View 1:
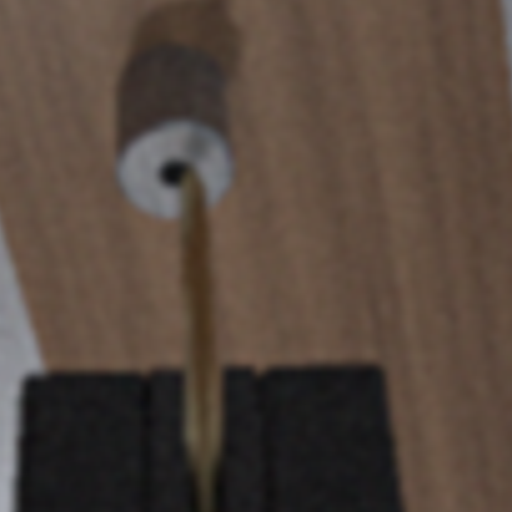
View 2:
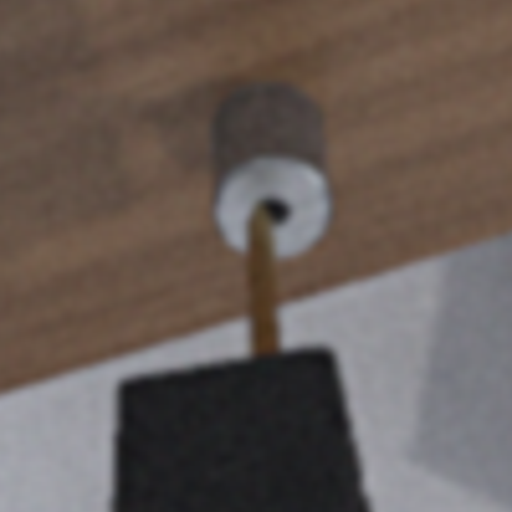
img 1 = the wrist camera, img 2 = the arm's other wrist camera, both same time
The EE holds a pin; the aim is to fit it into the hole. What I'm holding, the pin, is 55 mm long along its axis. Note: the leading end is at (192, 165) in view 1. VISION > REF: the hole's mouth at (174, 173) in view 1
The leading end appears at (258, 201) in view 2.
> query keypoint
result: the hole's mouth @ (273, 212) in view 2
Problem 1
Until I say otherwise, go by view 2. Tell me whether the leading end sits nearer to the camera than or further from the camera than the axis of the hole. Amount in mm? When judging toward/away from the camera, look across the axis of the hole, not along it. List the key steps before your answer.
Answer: View 2: leading end at (258, 201), hole at (273, 212)
View 1: leading end at (192, 165), hole at (174, 173)
Let g be the gap along the axis, d the offset away from view 2's camera, and s the offset to the right in view 2
s ≈ -1.0 mm
In view 2 it looks -0.8 mm out along the axis: 0.57 g + 0.82 d = -0.8
In view 1 it looks 1.2 mm across the axis (right is positive): -0.99 d - 0.15 s = 1.2
Solving: g = 0.1 mm, d = -1.1 mm
Final answer: 1.1 mm nearer

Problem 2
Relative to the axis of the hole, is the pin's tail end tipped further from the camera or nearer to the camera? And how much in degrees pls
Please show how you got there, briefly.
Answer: Leading end at (258, 201)
10 mm back along its center line: (262, 289)
If it were straight, that would be at (262, 289)
The difference has a component of 0.2 px further from the camera
At about 12.32 px/mm, that's 0.2 / 12.32 = 0.0 mm
Its tail end leans asin(0.0 / 10) = 0° that way
Final answer: 0°

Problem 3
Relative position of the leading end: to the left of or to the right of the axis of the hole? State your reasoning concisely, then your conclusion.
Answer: Leading end at (258, 201), hole at (273, 212)
Gap along the axis ≈ 0.2 mm
Pushed straight in, it lands at (258, 200)
Its miss has a component of 14.0 px to the left
Scale that way ≈ 14.51 px/mm
Offset = 14.0 / 14.51 = 1.0 mm
Final answer: left
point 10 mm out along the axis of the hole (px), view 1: (177, 261)
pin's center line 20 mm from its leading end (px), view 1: (199, 350)
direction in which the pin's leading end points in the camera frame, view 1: [-0.03, -0.57, 0.82]
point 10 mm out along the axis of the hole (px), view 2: (278, 300)
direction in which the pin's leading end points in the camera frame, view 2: [-0.03, -0.57, 0.82]
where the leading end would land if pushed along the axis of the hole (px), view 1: (192, 163)
